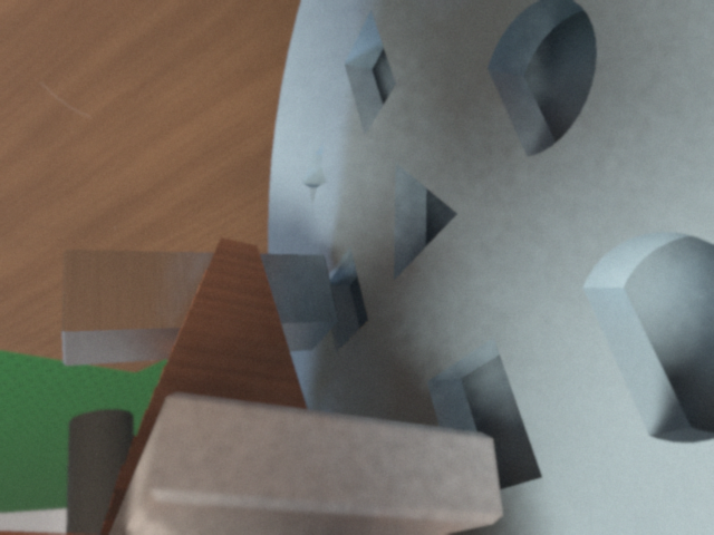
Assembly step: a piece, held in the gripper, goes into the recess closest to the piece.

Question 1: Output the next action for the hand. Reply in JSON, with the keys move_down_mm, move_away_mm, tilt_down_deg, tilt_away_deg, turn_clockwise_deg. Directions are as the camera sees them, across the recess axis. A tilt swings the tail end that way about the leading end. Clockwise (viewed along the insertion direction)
{"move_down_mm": -0.4, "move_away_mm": -0.1, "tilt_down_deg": 0, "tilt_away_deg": 0, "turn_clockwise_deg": 0}
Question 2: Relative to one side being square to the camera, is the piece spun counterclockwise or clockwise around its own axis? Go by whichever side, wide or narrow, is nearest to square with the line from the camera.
counterclockwise
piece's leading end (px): [319, 303]
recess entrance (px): [343, 301]
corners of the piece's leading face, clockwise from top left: [325, 257], [338, 320], [314, 347], [303, 289]
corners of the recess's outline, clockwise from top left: [349, 250], [366, 319], [336, 349], [323, 285]
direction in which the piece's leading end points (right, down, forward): [0.89, 0.01, 0.45]
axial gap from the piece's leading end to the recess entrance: 5.5 mm
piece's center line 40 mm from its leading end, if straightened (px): [115, 307]
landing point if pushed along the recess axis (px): [343, 303]
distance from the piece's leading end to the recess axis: 0.4 mm
